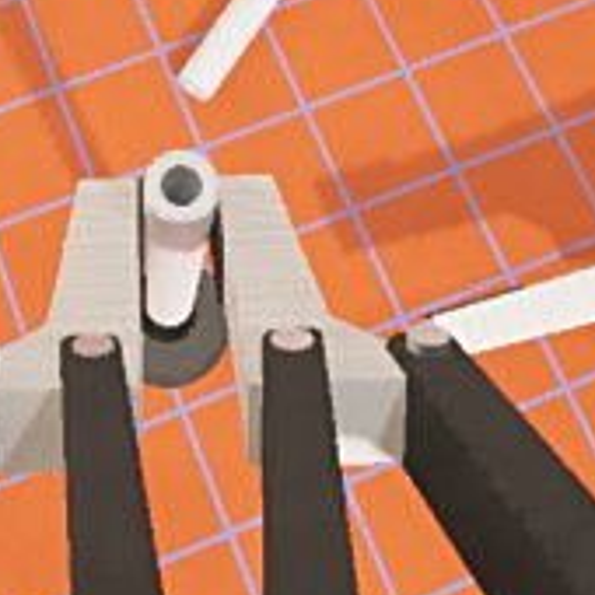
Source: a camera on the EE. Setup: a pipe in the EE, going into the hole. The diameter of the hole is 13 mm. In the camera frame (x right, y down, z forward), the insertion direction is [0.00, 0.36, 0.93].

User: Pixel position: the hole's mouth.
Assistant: (167, 314)
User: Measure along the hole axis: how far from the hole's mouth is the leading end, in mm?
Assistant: Hard to tell when looking along the axis: roughly 13 to 42 mm. A side view would settle it.
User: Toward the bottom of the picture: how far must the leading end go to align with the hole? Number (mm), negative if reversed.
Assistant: -1
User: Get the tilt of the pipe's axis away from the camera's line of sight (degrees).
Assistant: 9
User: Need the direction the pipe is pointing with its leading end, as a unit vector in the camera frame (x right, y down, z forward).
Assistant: [0.00, 0.35, 0.94]
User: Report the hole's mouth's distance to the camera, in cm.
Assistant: 28.2 cm
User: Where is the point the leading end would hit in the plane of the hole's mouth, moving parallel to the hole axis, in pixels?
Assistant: (167, 319)
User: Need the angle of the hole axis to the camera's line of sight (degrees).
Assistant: 9
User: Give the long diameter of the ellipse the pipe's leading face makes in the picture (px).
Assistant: 47
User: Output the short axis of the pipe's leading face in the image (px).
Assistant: 46
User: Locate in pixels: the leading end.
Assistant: (169, 301)
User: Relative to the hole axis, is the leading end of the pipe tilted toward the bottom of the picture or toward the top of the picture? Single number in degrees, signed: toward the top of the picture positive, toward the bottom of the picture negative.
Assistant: 1
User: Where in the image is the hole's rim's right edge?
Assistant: (195, 314)
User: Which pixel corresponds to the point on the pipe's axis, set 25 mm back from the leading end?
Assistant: (171, 282)
